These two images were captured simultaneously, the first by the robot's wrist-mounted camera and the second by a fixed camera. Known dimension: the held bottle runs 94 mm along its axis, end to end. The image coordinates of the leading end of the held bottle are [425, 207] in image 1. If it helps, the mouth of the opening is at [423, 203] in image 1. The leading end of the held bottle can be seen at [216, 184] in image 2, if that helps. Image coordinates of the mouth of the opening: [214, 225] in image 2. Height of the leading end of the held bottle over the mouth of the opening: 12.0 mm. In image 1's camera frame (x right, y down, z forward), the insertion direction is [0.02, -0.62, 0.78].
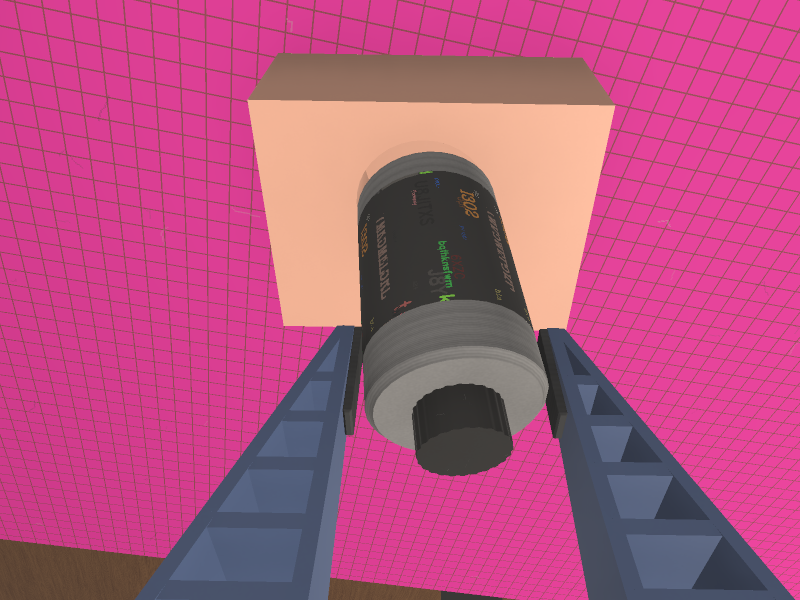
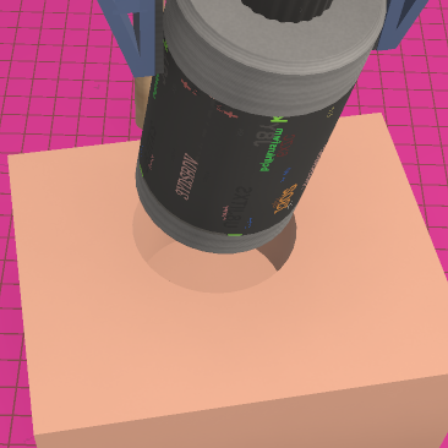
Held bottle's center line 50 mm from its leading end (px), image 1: [443, 316]
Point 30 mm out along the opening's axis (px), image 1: [422, 248]
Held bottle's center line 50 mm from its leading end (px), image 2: [251, 74]
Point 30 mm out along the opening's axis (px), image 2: [219, 156]
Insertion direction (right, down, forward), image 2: [-0.02, 0.56, 0.83]
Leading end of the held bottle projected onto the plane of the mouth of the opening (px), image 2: [214, 211]
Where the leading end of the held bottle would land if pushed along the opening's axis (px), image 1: [425, 191]
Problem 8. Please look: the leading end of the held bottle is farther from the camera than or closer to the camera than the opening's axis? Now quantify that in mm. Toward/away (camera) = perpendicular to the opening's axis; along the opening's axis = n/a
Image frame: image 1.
Closer, 5.2 mm
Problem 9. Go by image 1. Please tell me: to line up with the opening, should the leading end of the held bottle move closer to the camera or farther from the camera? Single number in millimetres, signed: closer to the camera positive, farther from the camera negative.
-5.2
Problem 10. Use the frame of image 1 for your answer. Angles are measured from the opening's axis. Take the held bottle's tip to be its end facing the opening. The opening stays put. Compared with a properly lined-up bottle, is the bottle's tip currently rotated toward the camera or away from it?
The tip is rotated 10° toward the camera.
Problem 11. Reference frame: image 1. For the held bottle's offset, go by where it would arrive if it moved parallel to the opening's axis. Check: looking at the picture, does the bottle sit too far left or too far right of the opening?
Too far right
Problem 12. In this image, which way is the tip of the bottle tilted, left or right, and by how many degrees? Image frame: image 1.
Left, 6 degrees
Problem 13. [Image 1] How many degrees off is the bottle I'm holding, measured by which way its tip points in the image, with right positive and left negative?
-6°
